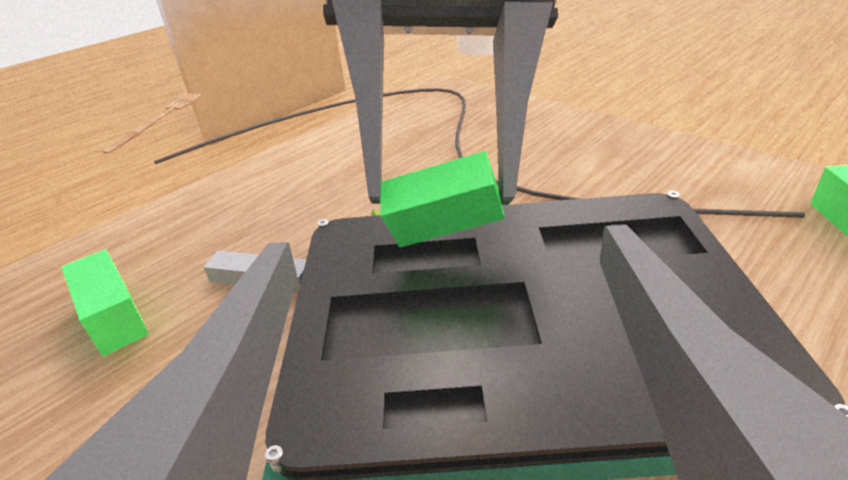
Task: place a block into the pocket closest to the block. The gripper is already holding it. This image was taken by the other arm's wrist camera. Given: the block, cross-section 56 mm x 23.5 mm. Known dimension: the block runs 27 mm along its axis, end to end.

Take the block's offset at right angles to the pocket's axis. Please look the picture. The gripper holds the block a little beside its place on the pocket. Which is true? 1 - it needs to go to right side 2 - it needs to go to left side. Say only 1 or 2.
2
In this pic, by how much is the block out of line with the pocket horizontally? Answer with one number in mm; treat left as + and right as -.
-13.9 mm
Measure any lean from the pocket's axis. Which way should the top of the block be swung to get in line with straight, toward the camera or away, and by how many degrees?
Away from the camera, 15.4°
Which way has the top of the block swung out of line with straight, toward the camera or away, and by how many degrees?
Toward the camera, 15.4°
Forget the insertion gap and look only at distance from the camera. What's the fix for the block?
Move it toward the camera.
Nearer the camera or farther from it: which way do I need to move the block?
Nearer the camera.
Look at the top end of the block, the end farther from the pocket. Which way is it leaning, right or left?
Left
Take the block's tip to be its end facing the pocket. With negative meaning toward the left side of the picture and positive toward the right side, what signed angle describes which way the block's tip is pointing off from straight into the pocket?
+14.6°
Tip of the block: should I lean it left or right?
Left.
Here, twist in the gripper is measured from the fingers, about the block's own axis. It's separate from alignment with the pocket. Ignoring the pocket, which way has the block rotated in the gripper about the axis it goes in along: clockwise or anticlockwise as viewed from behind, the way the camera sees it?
anticlockwise
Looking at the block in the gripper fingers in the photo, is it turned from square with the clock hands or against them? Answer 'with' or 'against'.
against
